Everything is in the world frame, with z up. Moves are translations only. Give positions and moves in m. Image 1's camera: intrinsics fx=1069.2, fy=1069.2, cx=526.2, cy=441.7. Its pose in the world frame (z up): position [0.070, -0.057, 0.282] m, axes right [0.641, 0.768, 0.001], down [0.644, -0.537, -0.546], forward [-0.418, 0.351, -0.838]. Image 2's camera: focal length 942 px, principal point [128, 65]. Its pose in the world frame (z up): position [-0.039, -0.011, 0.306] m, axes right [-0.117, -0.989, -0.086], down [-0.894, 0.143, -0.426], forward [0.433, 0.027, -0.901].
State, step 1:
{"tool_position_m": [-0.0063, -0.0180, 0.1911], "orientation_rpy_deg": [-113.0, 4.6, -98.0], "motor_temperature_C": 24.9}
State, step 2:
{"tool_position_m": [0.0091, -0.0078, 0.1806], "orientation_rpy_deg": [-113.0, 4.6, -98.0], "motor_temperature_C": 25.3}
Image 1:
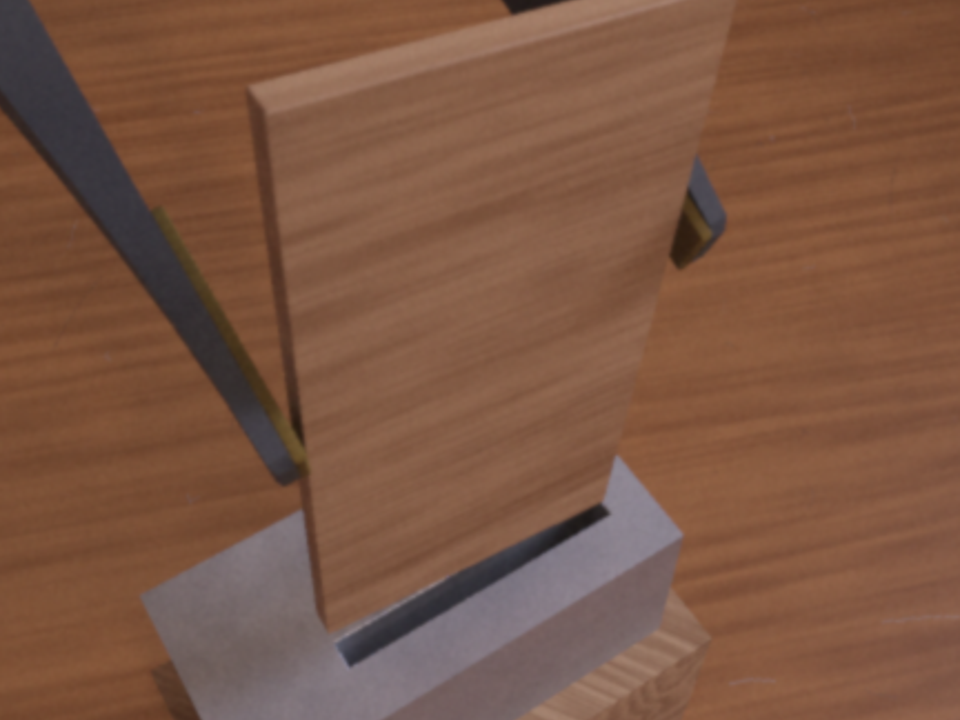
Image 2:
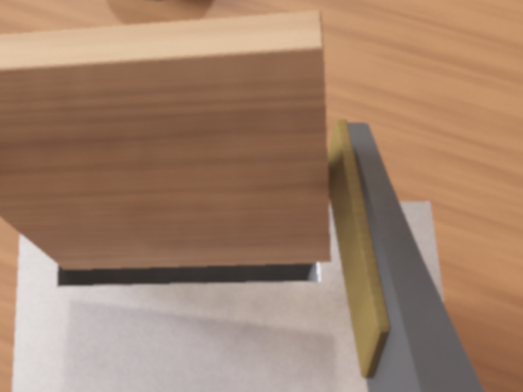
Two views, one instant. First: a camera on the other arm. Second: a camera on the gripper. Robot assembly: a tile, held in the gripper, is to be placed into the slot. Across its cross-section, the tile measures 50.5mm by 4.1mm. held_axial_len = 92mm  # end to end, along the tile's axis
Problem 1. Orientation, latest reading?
[-113.0, 4.6, -98.0]
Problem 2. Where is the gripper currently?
[0.0091, -0.0078, 0.1806]
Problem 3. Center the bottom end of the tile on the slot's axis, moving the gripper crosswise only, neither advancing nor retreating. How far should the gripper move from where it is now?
[-0.0003, 0.0017, 0.0000]
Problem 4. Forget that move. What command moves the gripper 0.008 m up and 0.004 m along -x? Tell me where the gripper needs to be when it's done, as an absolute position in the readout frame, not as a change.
[0.0051, -0.0078, 0.1886]
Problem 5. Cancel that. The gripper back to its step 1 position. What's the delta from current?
[-0.0154, -0.0102, 0.0105]
